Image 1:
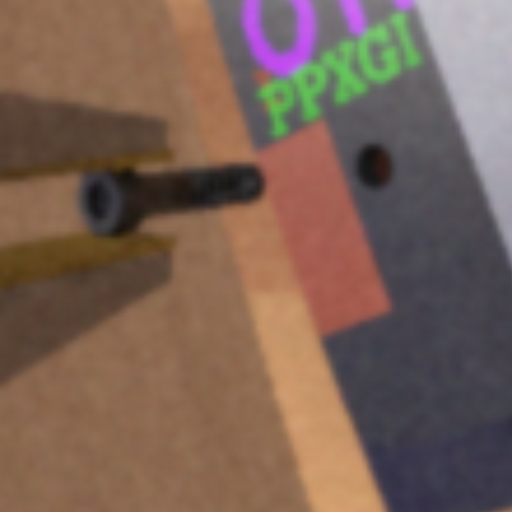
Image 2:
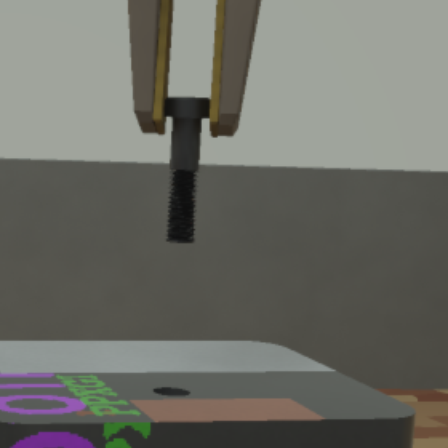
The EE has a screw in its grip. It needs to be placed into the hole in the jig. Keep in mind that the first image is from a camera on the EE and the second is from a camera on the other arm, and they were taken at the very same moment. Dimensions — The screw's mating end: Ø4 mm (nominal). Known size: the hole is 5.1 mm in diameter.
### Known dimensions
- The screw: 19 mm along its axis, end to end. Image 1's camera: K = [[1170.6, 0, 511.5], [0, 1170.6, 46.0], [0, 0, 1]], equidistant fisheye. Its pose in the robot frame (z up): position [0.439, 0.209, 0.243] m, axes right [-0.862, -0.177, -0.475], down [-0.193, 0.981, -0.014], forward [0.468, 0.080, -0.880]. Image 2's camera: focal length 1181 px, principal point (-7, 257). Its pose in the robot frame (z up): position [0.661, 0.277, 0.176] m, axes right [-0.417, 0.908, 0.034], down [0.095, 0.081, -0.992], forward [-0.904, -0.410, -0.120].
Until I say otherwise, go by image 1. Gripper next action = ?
It's lined up and straight, so slide it straight in.
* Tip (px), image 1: (250, 182)
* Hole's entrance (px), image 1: (374, 166)
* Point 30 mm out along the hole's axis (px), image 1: (178, 190)
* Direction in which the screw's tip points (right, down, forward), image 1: [0.48, 0.01, 0.88]
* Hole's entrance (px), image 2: (171, 391)
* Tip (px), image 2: (179, 241)
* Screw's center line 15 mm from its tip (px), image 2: (186, 129)
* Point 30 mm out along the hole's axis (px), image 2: (183, 170)
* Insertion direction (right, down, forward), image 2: [-0.03, 0.99, 0.12]
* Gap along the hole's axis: 20.5 mm
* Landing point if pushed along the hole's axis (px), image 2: (171, 391)
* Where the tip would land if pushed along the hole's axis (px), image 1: (375, 167)
